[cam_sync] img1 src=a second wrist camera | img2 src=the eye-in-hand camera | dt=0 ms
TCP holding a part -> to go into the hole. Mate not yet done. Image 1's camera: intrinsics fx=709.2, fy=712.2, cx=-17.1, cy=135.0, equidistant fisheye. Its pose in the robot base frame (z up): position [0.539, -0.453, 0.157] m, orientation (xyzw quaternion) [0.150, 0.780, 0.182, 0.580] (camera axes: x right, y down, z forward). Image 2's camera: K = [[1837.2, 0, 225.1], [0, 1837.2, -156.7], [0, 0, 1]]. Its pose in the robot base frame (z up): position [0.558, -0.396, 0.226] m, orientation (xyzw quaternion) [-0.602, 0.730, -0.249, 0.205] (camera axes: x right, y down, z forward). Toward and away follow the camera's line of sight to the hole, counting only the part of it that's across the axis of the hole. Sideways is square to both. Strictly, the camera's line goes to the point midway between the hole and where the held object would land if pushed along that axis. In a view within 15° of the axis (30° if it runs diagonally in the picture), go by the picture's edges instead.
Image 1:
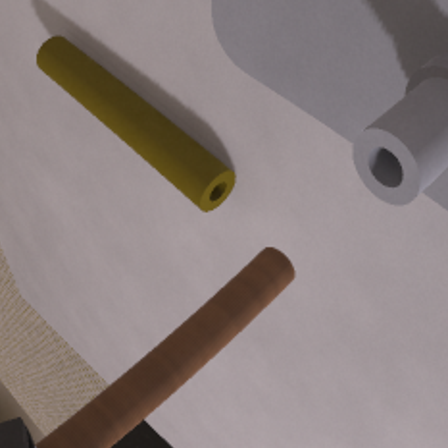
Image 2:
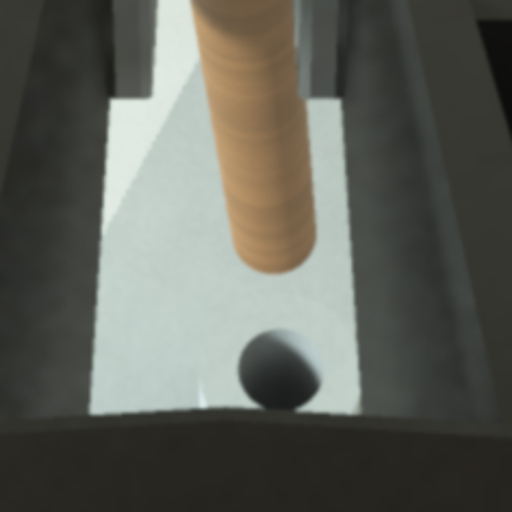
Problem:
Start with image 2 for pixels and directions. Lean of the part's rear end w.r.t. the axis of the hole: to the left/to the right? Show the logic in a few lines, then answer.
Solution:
Tip at (274, 233)
30 mm back along its center line: (248, 32)
If it were straight, that would be at (285, 3)
The difference has a component of 34.4 px to the left
At about 17.45 px/mm, that's 34.4 / 17.45 = 2.0 mm
Its rear end leans asin(2.0 / 30) = 4° that way, so its tip points to the right
So: Left
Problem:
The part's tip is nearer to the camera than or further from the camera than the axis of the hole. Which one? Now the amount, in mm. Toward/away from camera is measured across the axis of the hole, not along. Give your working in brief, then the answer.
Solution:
Image 2: tip at (274, 233), hole at (280, 369)
Image 1: tip at (278, 264), hole at (385, 167)
Let g be the gap along the axis, d the offset away from image 2's camera, and s the offset to the right in image 2
s ≈ -1.0 mm
In image 2 it looks 9.2 mm out along the axis: 0.37 g + 0.93 d + 0.01 s = 9.2
In image 1 it looks 19.5 mm out along the axis: 0.75 g + 0.47 d - 0.46 s = 19.5
Solving: g = 25.6 mm, d = -0.3 mm
So: 0.3 mm nearer
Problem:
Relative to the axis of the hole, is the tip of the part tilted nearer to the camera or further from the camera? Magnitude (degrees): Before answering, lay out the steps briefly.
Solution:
If it were straight, the part would be seen about 26° from end-on
It's seen about 22° from end-on
Its rear end leans 26 - 22 = 4° nearer to the camera, so its tip points further from the camera
So: 4° further
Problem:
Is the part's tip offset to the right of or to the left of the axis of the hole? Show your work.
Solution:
Tip at (274, 233), hole at (280, 369)
Gap along the axis ≈ 25.3 mm
Pushed straight in, it lands at (267, 371)
Its miss has a component of 12.8 px to the left
Scale that way ≈ 12.29 px/mm
Offset = 12.8 / 12.29 = 1.0 mm
So: Left
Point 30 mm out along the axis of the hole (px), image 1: (252, 276)
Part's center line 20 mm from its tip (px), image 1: (176, 359)
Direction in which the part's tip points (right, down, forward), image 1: [0.80, -0.53, 0.30]
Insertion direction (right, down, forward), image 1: [0.85, -0.46, 0.26]
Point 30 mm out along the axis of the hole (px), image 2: (291, 201)
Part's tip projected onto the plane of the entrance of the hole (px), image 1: (387, 173)
